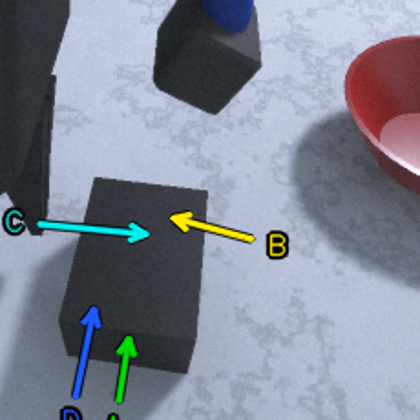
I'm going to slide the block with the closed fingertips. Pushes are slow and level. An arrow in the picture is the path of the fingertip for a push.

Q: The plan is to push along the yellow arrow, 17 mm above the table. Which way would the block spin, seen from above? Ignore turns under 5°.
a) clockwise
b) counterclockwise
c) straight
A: b
